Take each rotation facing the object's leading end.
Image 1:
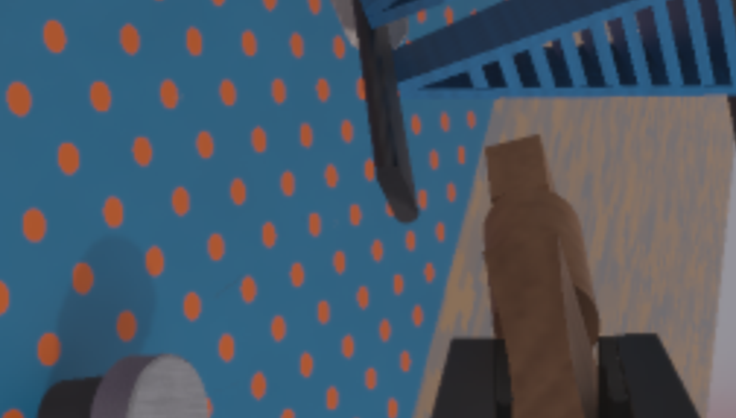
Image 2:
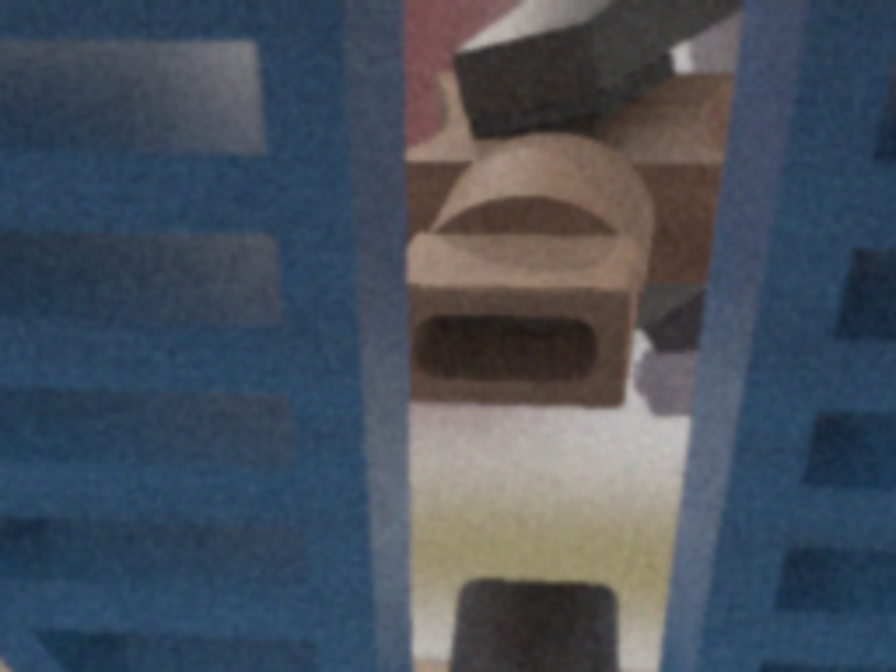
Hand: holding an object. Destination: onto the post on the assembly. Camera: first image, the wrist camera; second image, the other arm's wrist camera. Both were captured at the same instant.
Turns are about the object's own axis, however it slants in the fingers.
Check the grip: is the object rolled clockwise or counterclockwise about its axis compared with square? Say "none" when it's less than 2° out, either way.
clockwise
